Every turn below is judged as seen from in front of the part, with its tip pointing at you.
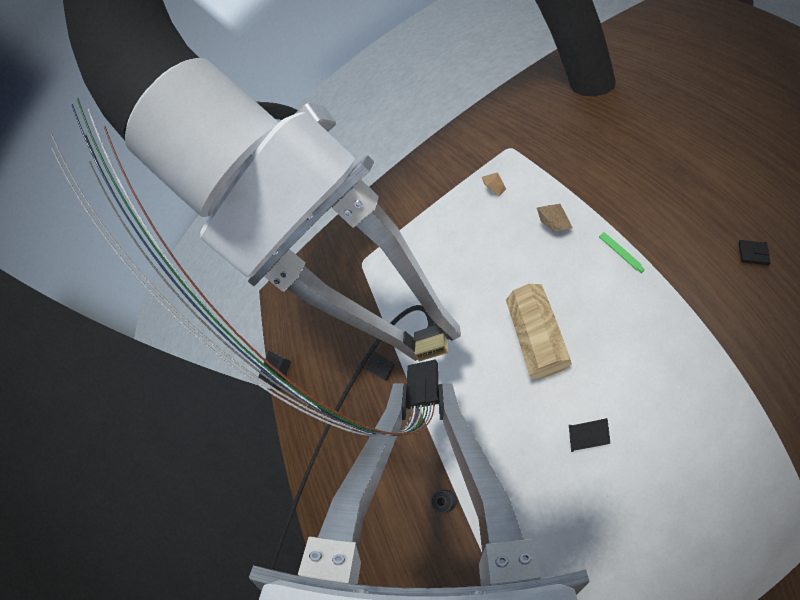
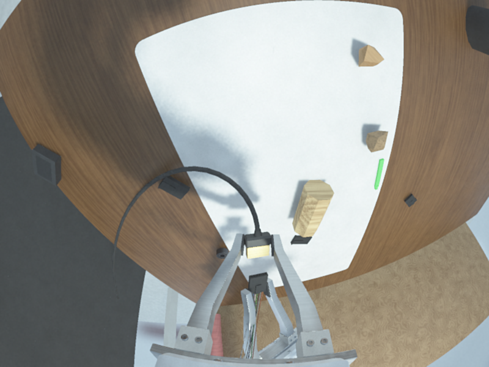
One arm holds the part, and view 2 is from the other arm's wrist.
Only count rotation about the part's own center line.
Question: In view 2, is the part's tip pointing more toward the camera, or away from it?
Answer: toward
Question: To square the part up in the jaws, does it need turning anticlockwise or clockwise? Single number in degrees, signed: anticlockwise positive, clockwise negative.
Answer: 21
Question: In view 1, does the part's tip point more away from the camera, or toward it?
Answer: away
